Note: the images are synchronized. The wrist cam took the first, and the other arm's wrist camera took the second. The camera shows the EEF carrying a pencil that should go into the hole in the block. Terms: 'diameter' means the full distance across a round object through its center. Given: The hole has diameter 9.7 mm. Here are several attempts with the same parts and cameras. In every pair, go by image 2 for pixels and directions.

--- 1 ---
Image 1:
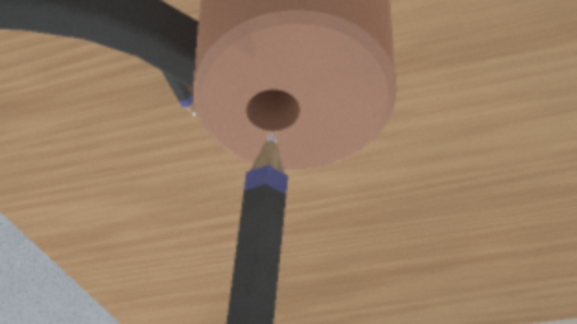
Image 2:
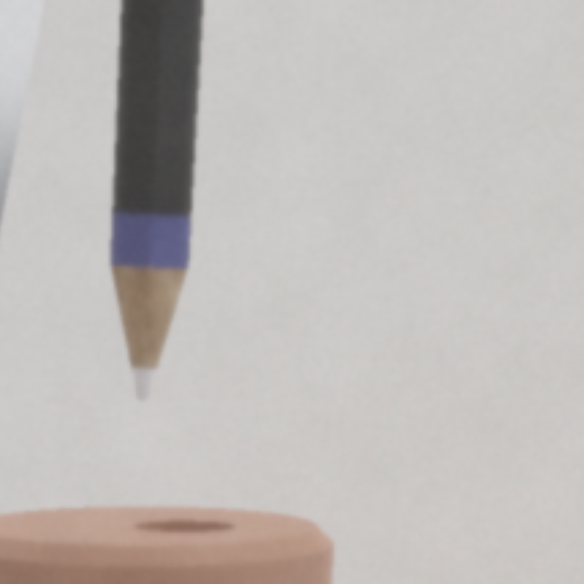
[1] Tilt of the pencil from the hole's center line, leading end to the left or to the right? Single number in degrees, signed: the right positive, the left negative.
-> -3

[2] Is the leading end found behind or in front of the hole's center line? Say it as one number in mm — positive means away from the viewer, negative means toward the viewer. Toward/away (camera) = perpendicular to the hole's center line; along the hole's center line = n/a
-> -3

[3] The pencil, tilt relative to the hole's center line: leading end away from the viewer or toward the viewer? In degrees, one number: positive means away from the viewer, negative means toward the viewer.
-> 3

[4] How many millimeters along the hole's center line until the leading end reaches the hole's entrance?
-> 12 mm

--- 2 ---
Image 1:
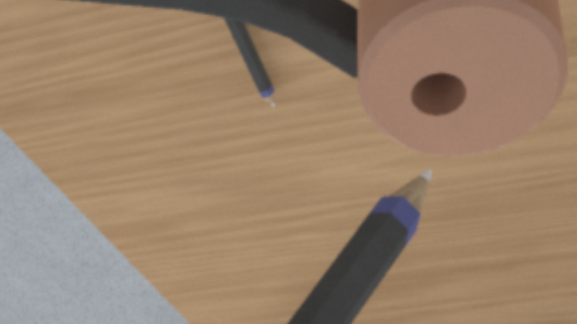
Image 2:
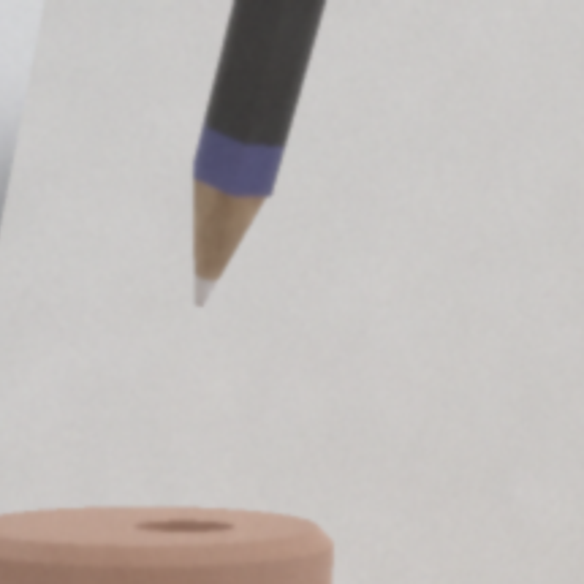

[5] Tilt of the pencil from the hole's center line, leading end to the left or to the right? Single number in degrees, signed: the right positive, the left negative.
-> -14

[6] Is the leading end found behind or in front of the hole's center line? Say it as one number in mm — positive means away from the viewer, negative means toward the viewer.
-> -2

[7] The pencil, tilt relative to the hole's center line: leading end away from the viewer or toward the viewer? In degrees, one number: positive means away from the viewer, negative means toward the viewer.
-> 23

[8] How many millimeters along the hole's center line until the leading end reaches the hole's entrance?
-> 20 mm

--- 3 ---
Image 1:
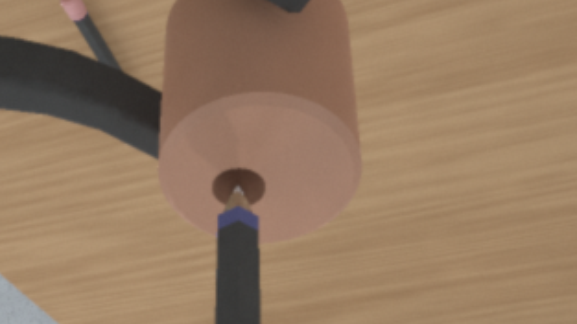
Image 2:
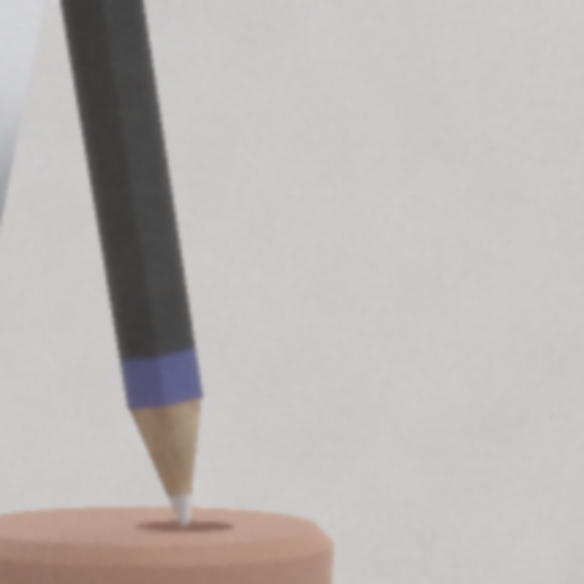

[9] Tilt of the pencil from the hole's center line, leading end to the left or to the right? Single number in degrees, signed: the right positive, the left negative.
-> 9

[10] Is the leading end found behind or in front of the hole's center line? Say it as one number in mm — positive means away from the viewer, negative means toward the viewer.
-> 0

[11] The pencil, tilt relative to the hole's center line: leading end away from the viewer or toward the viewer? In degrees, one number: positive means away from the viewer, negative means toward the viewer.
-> 7

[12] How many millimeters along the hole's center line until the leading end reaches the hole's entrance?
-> 0 mm

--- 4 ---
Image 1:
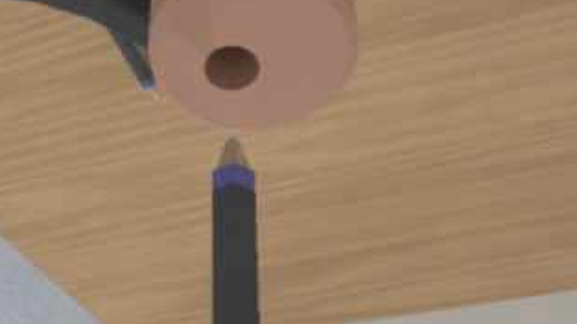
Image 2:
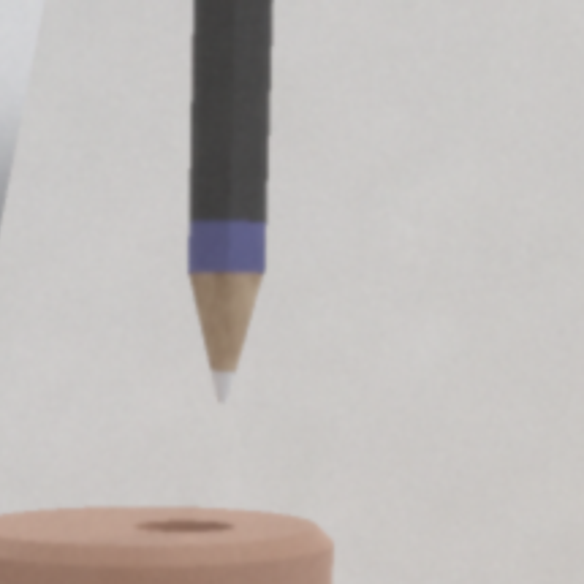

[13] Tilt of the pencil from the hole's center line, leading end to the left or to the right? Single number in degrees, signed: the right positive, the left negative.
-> -1

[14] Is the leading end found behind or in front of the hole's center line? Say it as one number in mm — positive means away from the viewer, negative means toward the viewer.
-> 3

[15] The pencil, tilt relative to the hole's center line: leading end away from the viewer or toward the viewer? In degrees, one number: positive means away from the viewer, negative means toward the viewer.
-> -1

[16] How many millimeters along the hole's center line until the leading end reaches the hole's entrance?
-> 11 mm
